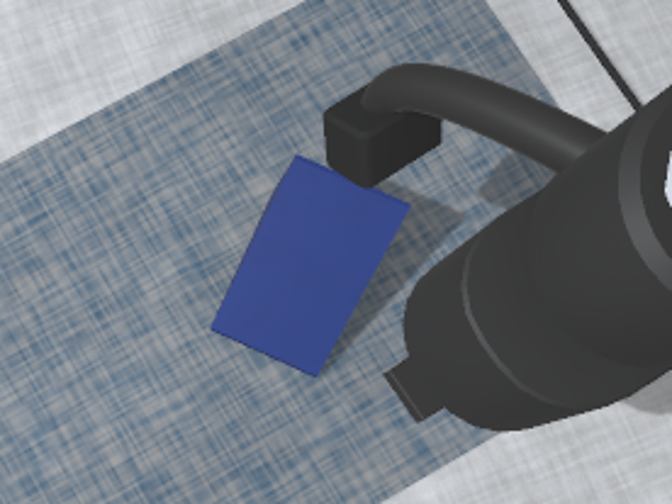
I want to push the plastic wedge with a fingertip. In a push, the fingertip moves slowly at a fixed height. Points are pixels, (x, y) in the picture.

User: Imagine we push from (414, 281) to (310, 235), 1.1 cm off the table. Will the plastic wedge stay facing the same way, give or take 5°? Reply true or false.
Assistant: false
